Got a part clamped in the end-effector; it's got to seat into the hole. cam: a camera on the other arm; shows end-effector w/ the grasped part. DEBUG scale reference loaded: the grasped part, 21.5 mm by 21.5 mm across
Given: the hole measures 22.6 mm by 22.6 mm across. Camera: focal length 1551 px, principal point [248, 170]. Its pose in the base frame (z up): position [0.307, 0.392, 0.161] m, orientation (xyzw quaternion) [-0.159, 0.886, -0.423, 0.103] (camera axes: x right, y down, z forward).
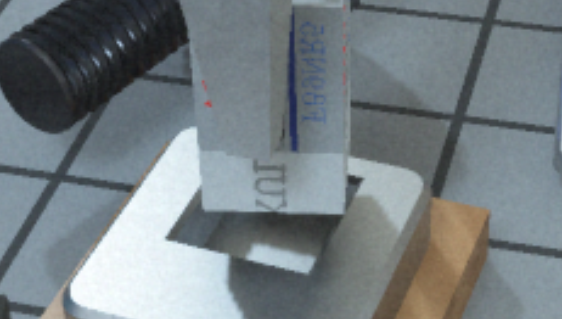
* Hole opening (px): [266, 208]
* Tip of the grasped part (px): [279, 169]
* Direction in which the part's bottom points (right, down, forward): [0.04, 0.79, 0.62]
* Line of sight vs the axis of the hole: 50.1°
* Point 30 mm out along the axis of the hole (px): [257, 52]
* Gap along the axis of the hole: 6.9 mm
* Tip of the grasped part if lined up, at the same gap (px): [264, 174]
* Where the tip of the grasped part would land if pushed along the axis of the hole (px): [280, 203]
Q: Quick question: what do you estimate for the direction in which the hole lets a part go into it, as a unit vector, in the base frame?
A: [0.00, 0.00, -1.00]
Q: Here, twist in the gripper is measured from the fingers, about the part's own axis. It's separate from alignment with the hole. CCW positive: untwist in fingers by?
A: -11.4°
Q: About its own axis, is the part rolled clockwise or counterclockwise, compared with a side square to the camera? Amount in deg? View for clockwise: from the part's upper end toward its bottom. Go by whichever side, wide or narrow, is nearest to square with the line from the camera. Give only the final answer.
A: 6.2° clockwise
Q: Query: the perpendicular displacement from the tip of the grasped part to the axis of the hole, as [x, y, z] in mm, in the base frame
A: [1.8, 1.8, 0.0]
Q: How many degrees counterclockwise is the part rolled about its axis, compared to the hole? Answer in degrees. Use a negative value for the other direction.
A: +16.5
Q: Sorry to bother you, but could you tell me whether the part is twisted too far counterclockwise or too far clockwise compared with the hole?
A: Counterclockwise
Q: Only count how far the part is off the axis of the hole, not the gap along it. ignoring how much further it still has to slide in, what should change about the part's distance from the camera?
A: make it closer
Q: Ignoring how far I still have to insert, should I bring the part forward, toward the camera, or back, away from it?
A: I should bring it forward.
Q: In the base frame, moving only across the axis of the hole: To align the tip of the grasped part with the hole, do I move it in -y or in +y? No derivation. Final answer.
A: +y
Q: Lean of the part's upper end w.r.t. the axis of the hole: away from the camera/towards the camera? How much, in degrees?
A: 0.4° away
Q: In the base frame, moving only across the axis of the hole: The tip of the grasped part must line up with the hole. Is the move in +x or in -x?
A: +x
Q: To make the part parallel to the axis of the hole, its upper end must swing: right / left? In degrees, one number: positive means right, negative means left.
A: -0.2
